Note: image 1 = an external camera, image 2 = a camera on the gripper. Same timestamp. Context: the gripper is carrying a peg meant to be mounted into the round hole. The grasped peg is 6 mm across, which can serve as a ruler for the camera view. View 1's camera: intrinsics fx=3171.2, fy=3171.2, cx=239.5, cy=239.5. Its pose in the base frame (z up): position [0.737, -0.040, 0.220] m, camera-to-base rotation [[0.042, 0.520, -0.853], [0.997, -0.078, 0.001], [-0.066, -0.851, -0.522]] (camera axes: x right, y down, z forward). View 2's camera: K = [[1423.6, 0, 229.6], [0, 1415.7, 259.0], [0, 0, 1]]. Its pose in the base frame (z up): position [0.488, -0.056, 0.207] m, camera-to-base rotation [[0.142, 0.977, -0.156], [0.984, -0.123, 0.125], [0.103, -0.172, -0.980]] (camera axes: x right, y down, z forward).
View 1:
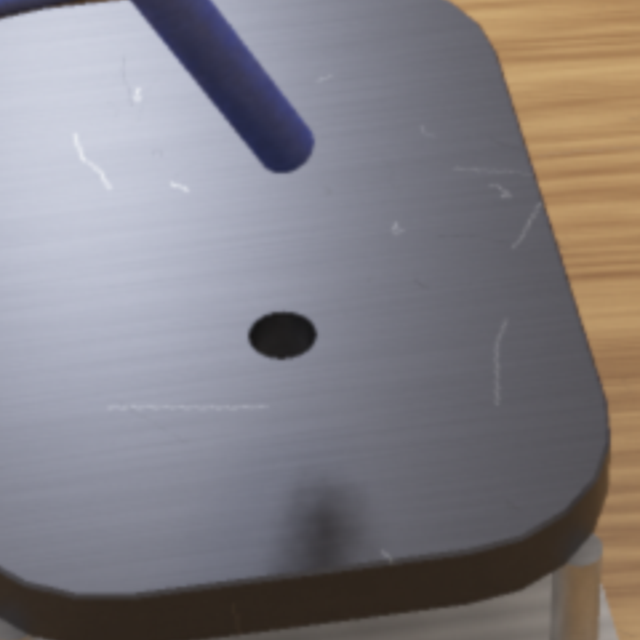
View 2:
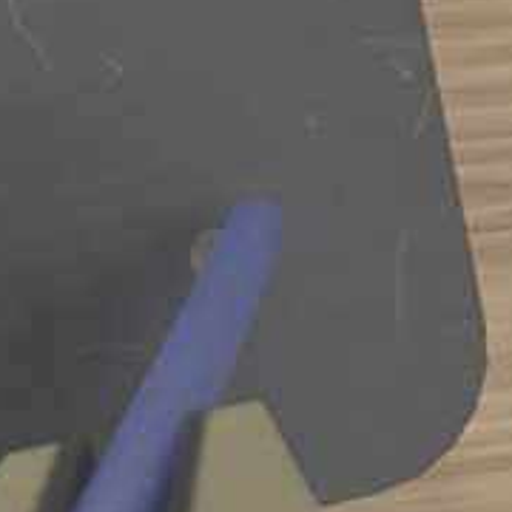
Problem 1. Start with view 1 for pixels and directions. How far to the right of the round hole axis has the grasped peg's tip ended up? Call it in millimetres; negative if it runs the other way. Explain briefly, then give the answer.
Tip at [288, 149], round hole at [282, 335]
Gap along the axis ≈ 22.4 mm
Pushed straight in, it lands at [294, 310]
Its miss has a component of 12.9 px right
Scale that way ≈ 9.56 px/mm
Offset = 12.9 / 9.56 = 1.3 mm
So: 1.3
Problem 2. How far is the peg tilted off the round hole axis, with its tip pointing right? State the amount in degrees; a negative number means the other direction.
20
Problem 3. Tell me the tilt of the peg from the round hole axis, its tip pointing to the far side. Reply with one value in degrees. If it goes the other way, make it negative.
20
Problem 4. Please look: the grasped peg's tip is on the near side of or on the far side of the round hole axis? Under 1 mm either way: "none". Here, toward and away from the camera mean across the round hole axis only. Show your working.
Tip at [288, 149], round hole at [282, 335]
Gap along the axis ≈ 22.4 mm
Pushed straight in, it lands at [294, 310]
Its miss has a component of 24.6 px to the far side
Scale that way ≈ 6.67 px/mm
Offset = 24.6 / 6.67 = 3.7 mm
So: Far side
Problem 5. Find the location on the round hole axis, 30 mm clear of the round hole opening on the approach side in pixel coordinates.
[273, 116]
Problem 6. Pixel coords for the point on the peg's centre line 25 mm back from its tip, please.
[194, 30]
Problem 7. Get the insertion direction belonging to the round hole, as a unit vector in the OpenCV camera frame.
[0.04, 0.73, 0.68]
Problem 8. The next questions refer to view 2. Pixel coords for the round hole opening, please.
[219, 257]
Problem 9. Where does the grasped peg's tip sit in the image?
[258, 225]
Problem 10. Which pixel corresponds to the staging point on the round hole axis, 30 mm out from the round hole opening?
[261, 262]
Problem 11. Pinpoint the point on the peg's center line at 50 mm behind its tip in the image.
[151, 455]
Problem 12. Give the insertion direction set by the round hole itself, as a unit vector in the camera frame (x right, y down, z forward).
[-0.15, -0.02, 0.99]
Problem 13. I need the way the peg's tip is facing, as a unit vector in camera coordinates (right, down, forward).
[0.18, -0.36, 0.92]
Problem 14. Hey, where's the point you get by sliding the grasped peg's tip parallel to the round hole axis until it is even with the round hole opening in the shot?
[228, 226]
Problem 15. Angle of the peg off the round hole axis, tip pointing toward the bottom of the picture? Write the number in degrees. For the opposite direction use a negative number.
-20
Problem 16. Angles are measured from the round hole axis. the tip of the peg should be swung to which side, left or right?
left
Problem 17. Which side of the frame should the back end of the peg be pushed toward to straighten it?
Right
